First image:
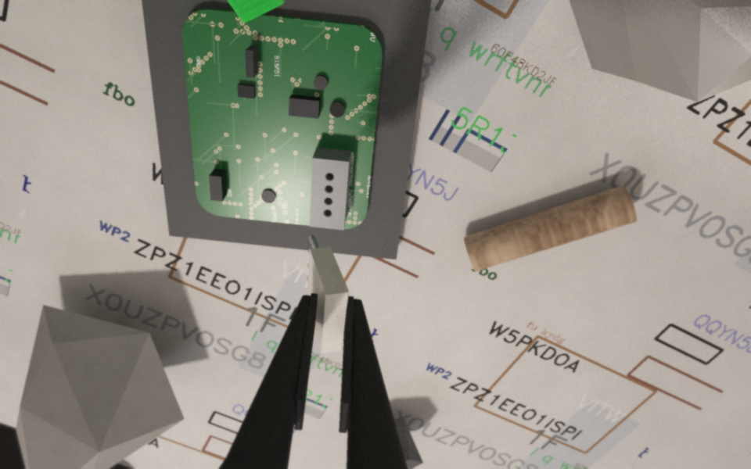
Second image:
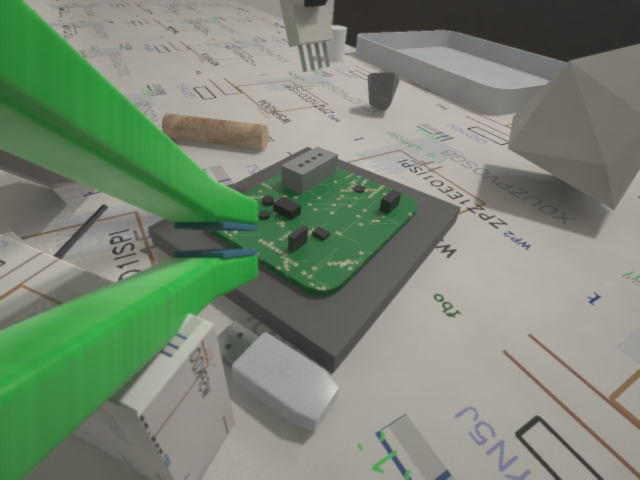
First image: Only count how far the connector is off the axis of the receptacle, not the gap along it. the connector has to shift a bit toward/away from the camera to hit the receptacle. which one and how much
toward, 1 mm

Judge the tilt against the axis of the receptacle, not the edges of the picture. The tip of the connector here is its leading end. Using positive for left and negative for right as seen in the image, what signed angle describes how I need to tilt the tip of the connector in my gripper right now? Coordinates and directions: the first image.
-21°
